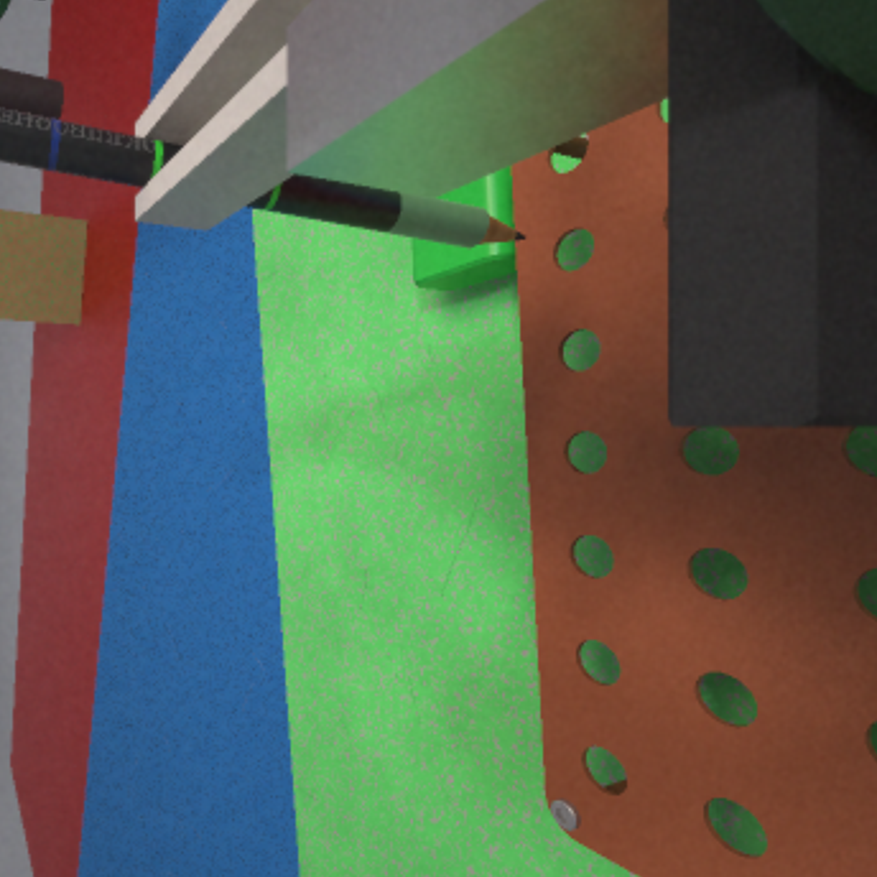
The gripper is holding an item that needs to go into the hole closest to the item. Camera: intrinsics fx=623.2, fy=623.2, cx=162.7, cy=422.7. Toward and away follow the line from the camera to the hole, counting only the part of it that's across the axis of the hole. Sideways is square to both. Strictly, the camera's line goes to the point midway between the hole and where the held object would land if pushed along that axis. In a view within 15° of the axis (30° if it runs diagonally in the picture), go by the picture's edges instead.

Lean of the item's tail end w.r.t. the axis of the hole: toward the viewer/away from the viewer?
Away

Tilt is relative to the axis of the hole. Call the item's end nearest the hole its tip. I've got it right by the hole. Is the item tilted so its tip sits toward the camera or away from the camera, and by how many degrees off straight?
Tip toward the camera, 8°

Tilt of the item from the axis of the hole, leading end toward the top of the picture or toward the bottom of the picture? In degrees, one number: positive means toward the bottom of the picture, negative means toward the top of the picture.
+1

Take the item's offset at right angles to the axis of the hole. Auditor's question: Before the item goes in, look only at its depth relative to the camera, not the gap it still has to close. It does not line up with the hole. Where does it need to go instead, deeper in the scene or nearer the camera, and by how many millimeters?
Deeper in the scene, 7.1 mm
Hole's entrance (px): (573, 249)
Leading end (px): (524, 237)
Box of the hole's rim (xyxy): [552, 228, 594, 271]
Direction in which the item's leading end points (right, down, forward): [0.96, 0.08, 0.27]
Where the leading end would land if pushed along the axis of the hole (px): (603, 250)
